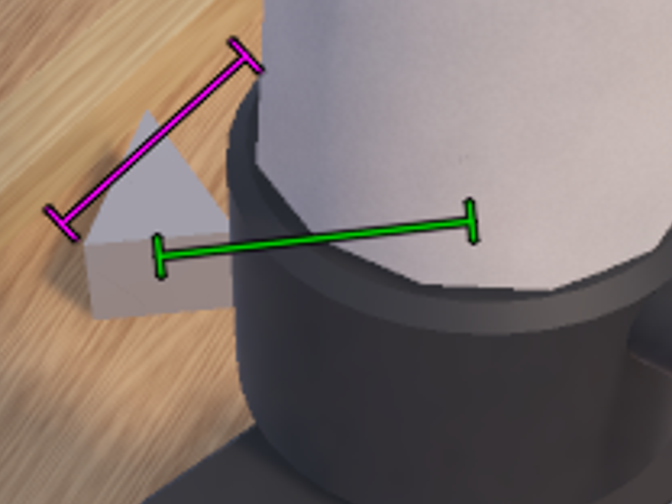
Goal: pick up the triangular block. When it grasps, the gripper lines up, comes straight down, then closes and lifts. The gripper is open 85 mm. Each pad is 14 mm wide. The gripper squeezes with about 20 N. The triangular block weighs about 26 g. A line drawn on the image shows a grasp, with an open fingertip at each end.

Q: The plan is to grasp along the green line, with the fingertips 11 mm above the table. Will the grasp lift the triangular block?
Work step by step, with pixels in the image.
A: Open fingertips: (159, 256) and (471, 221)
Way in: a finger hits the triangular block at (150, 191).
Answer: No.
